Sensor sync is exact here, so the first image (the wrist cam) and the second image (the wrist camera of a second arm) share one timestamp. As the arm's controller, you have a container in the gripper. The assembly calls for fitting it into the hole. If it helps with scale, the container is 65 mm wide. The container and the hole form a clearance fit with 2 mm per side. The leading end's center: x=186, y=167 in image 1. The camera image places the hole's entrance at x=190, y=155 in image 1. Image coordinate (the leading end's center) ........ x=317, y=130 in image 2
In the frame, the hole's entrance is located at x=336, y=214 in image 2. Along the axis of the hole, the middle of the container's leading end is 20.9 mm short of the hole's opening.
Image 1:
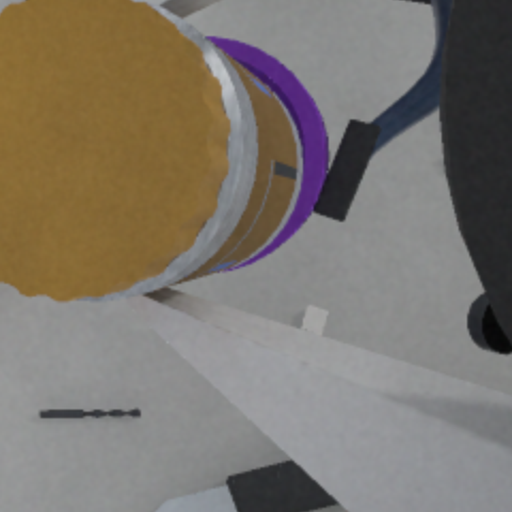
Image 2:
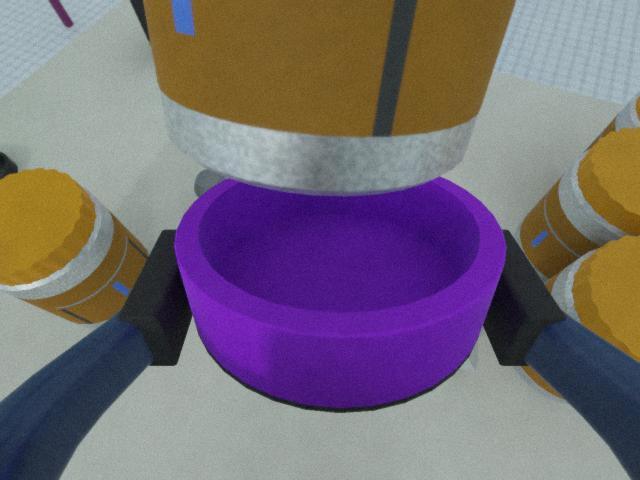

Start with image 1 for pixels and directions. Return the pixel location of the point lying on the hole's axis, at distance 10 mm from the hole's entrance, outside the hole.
x=183, y=154
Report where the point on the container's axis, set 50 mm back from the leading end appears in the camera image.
x=120, y=155
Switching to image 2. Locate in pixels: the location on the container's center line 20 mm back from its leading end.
x=324, y=31
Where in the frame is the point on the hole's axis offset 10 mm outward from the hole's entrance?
x=337, y=178
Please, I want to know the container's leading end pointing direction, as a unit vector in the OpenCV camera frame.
[-0.07, 0.80, 0.59]
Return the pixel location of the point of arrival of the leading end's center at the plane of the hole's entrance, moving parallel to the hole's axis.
x=318, y=209
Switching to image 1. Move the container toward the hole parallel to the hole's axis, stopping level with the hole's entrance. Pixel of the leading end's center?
x=201, y=167
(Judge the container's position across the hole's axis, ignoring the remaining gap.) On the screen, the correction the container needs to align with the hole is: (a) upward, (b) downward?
(a) upward
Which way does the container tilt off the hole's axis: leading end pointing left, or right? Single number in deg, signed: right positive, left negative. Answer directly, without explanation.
4
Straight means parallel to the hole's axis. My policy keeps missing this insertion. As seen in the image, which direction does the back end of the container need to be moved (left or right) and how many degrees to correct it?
Right, 4 degrees
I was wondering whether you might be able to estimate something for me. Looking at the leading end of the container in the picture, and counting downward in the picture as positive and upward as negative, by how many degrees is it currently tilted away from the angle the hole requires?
+3°
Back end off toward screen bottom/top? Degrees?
Toward screen top, 3°
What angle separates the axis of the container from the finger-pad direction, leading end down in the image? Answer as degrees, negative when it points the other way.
3
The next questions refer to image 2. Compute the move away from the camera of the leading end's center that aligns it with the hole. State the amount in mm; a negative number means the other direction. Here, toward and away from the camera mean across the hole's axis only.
-2.5
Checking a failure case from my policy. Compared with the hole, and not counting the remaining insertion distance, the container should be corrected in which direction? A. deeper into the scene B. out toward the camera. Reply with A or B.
B
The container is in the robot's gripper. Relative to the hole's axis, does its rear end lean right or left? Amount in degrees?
Right, 5°
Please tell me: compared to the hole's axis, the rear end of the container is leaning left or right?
Right
